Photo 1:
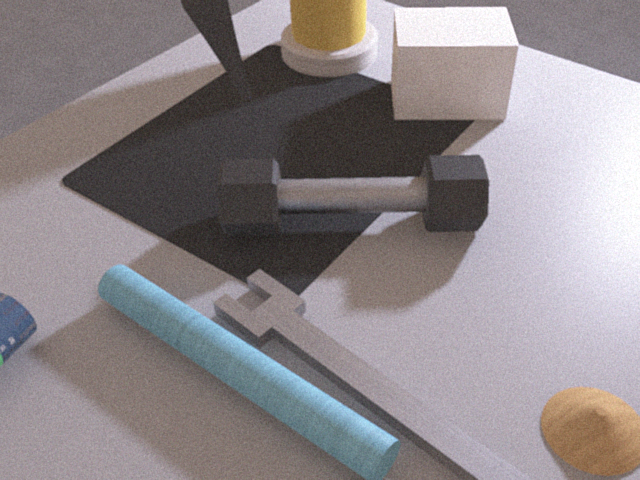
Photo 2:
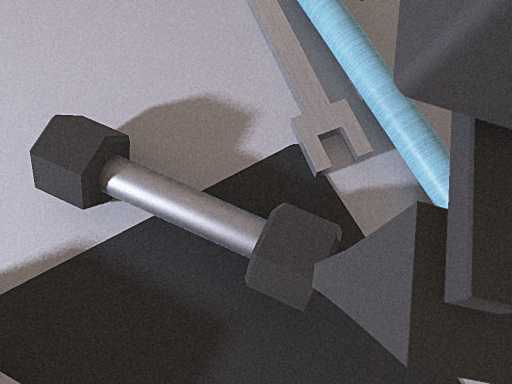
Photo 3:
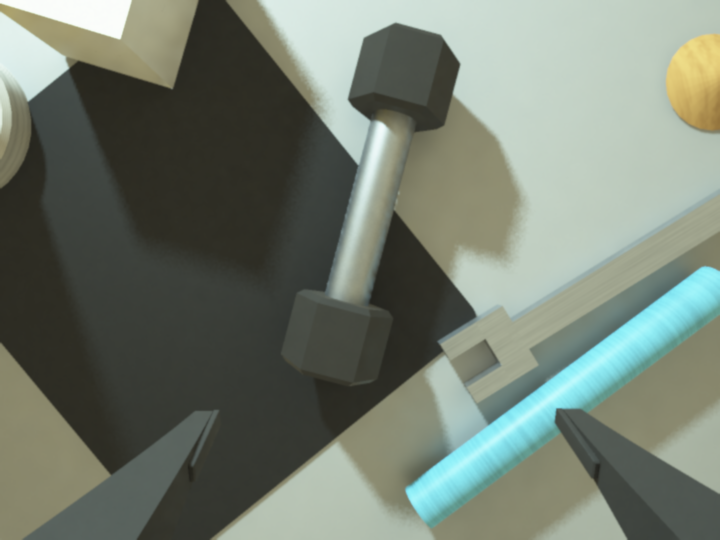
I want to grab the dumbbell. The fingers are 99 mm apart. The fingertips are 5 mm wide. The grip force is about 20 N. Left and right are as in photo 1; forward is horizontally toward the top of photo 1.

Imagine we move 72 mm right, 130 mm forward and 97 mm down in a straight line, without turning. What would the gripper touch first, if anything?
Nothing
